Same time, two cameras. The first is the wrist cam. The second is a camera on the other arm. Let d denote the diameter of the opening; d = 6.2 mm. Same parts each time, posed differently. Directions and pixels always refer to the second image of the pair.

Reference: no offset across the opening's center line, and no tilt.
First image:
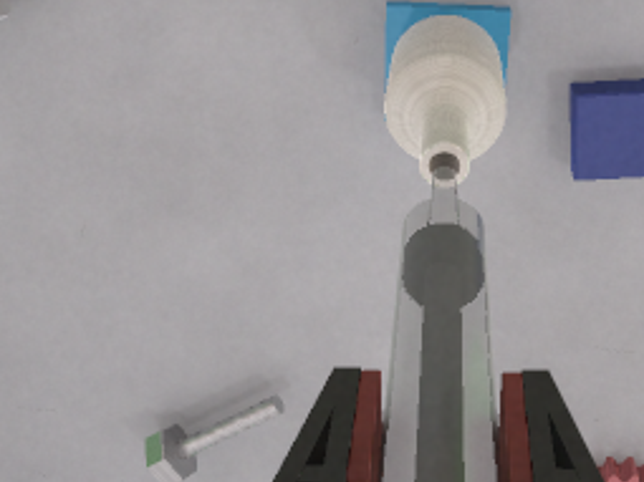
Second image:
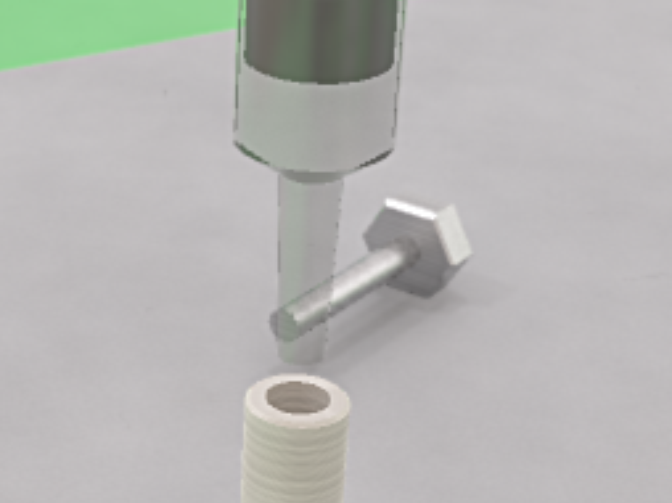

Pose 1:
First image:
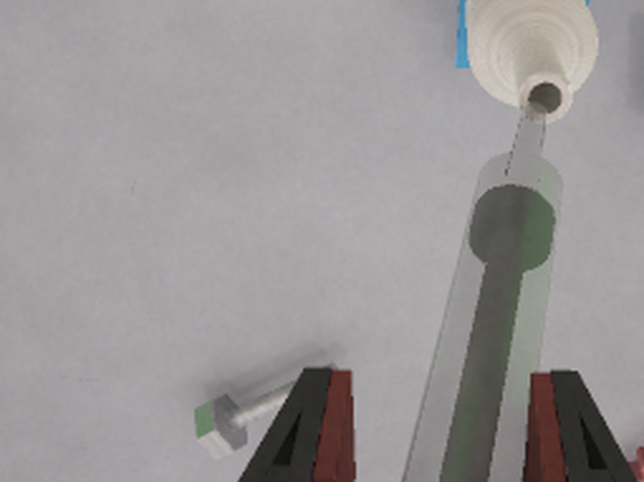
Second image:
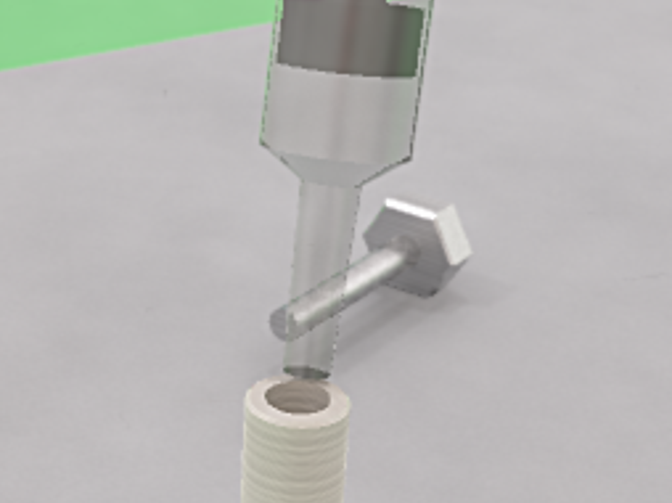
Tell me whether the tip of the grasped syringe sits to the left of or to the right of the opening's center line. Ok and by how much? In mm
Right, 0.7 mm
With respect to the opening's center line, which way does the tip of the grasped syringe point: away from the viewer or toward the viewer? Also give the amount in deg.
Toward, 15°
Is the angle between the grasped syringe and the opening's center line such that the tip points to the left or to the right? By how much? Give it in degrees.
Left, 4°
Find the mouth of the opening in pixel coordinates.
(297, 397)
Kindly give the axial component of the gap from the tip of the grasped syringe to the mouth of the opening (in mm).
1.1 mm

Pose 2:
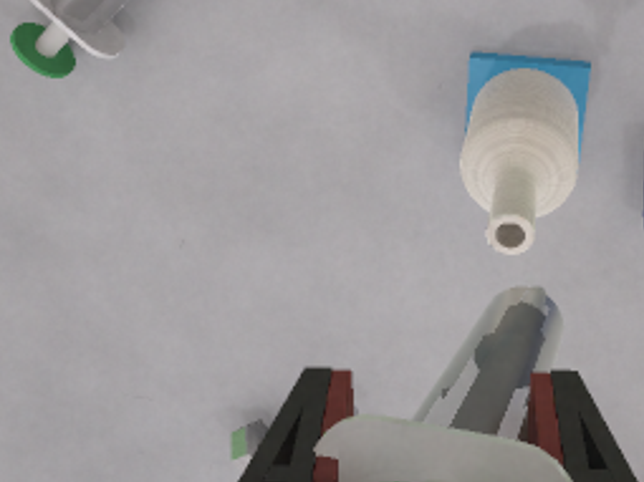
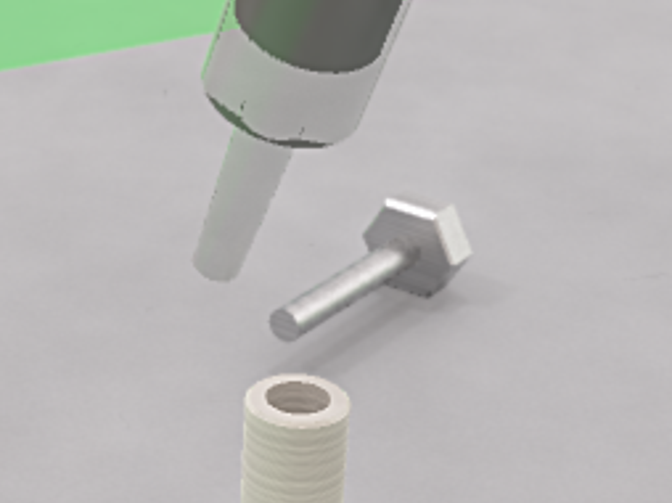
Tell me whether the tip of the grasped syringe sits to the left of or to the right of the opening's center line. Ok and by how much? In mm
Left, 8.2 mm
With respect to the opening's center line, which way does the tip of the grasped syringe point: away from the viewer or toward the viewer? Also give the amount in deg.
Away, 18°
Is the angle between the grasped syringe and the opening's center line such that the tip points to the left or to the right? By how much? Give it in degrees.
Left, 14°
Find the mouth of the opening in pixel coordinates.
(297, 397)
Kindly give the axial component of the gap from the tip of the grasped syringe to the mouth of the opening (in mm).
12.3 mm

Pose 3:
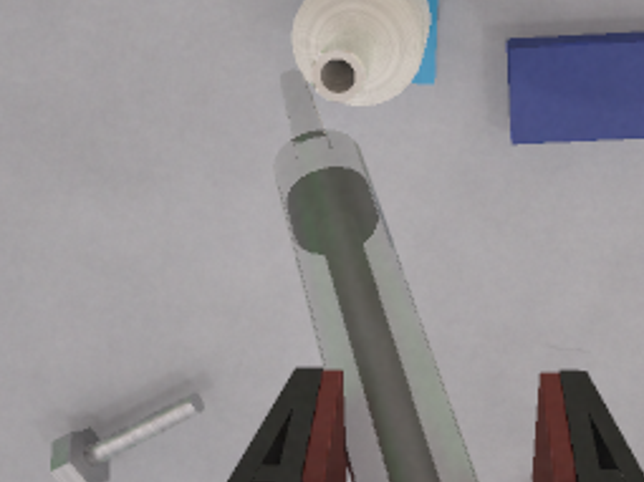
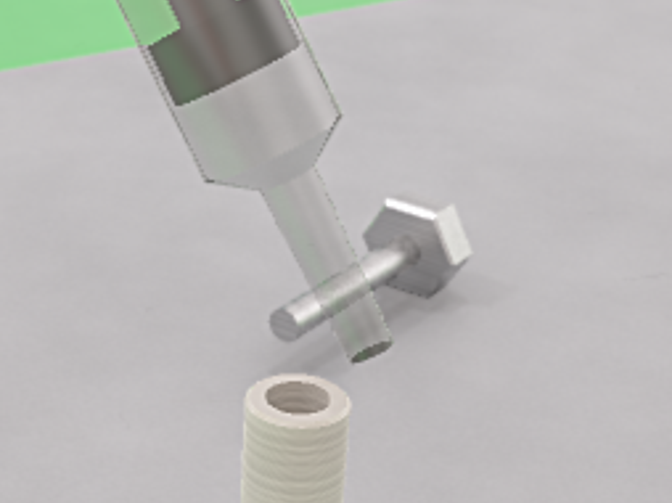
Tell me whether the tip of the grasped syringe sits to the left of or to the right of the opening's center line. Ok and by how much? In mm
Right, 6.5 mm
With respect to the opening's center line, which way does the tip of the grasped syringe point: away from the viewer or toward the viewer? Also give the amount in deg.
Toward, 14°
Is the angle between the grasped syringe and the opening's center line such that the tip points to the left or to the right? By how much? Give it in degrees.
Right, 29°
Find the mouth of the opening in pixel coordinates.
(297, 397)
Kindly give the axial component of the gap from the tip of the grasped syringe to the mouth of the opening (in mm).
3.6 mm
